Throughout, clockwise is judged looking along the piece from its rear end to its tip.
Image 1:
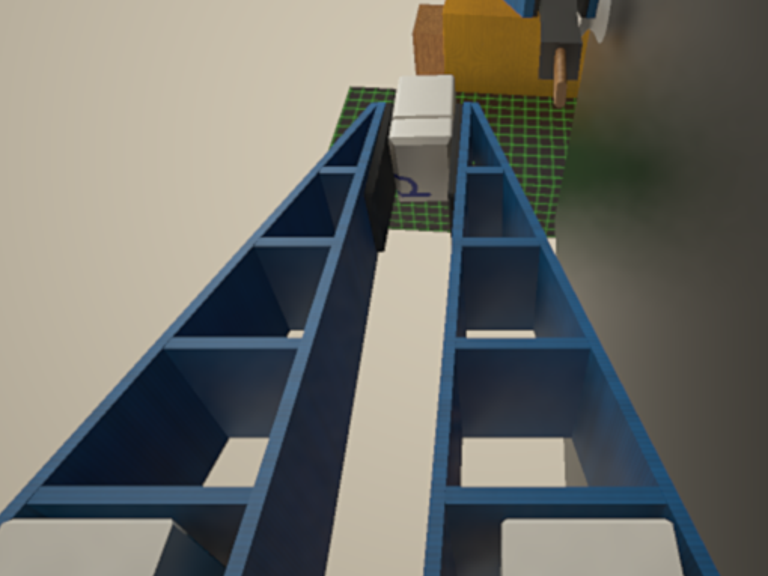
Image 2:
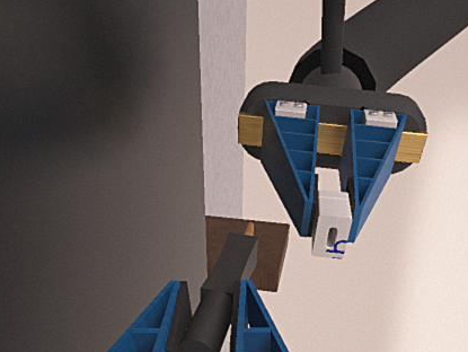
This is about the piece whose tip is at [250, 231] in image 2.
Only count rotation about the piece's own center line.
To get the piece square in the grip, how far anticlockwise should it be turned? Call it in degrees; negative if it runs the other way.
5
